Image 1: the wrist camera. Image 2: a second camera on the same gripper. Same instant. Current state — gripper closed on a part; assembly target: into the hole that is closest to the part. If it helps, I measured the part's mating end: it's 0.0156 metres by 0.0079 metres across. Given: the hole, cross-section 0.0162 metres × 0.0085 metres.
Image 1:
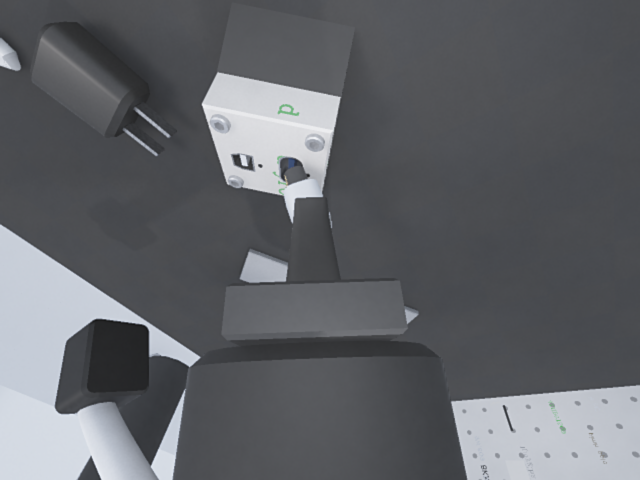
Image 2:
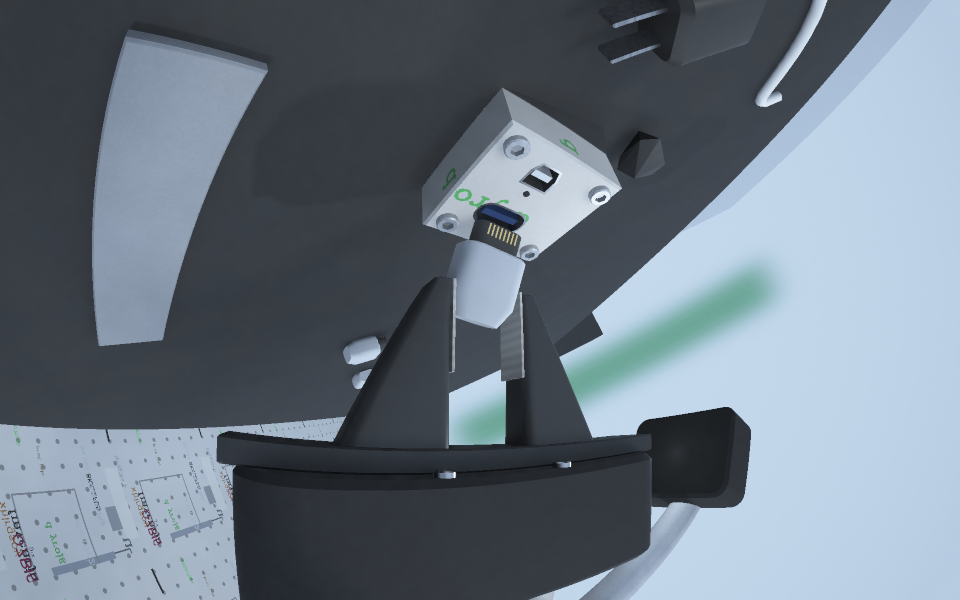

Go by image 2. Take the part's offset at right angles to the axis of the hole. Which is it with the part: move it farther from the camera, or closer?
Move it closer to the camera, 2.0 mm.
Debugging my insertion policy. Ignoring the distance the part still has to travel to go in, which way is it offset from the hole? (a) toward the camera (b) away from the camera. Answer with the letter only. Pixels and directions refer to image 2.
b
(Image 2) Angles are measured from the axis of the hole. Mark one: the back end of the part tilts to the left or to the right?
left
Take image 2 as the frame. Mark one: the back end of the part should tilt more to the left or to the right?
right
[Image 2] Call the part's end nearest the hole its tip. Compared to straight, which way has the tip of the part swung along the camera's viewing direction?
Toward the camera
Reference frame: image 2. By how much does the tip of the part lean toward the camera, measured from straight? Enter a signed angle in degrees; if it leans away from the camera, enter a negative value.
18°
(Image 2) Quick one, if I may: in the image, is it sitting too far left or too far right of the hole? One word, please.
left
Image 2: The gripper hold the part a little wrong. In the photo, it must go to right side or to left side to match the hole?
Right side
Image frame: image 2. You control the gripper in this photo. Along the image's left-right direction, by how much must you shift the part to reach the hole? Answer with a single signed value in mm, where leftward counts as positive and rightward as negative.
-1.2 mm
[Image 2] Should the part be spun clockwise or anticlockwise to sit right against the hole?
clockwise
